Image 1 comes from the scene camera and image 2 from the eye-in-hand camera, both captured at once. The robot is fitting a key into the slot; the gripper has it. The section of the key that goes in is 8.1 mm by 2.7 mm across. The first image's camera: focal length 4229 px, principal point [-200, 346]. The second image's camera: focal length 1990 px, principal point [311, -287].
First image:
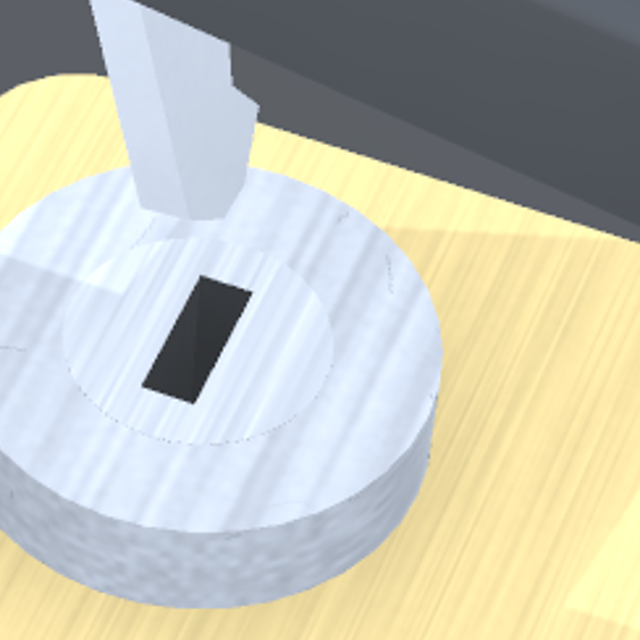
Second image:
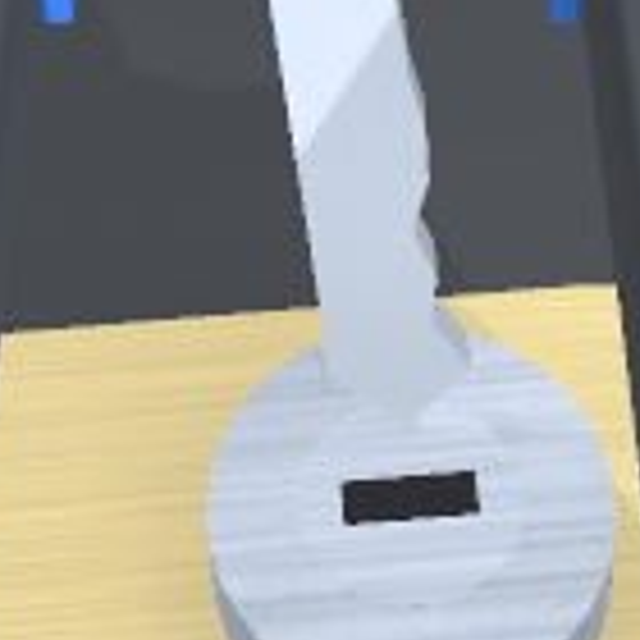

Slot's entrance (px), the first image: [197, 339]
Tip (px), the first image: [209, 195]
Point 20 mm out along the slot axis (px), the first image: [218, 73]
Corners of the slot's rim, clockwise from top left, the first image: [200, 275], [253, 292], [194, 405], [140, 387]
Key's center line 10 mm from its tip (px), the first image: [178, 58]
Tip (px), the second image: [406, 392]
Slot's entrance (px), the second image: [410, 498]
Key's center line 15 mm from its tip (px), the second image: [378, 193]
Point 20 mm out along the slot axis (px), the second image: [405, 299]
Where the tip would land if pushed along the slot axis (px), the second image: [409, 499]
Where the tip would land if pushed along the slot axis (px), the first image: [198, 340]

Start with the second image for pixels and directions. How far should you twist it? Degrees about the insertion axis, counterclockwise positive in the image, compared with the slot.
+4.0

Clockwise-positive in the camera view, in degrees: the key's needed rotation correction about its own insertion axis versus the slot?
-4.0°

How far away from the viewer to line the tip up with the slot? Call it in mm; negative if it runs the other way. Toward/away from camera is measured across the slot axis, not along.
0.1

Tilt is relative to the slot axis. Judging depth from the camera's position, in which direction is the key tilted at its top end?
Away from the camera's position
